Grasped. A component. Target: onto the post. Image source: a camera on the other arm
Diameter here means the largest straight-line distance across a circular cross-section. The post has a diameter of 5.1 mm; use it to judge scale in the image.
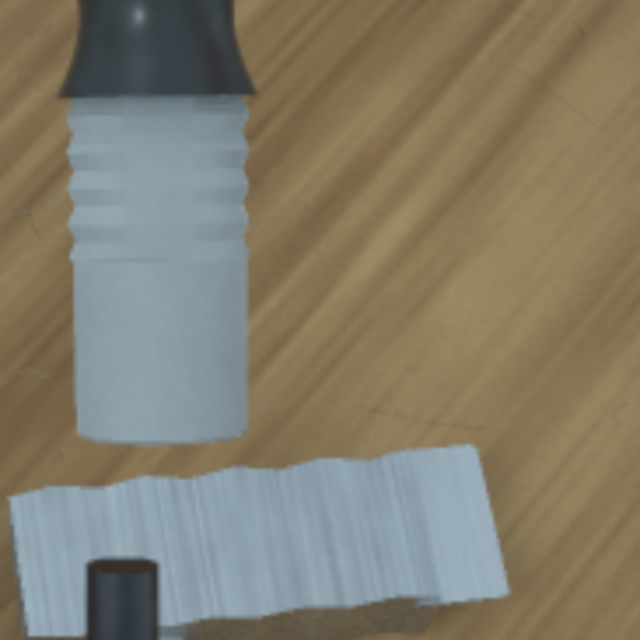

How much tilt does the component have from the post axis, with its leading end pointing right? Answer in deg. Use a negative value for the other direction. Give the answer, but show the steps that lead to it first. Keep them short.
Leading end at (161, 434)
20 mm back along its center line: (157, 119)
If it were straight, that would be at (163, 119)
The difference has a component of 5.8 px left
At about 15.77 px/mm, that's 5.8 / 15.77 = 0.4 mm
Its back end leans asin(0.4 / 20) = 1° that way, so its leading end points right
So: 1
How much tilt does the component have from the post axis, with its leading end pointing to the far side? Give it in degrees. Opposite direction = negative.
-3
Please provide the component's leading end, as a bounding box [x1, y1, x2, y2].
[77, 424, 246, 445]
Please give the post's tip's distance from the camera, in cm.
14.9 cm
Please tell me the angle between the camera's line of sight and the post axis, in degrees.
77°
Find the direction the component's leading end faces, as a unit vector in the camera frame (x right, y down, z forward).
[0.02, 0.96, 0.27]
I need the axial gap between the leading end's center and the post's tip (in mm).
9.6 mm
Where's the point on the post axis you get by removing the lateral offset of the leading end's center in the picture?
(122, 426)
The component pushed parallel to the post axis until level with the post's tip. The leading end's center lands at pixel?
(160, 575)
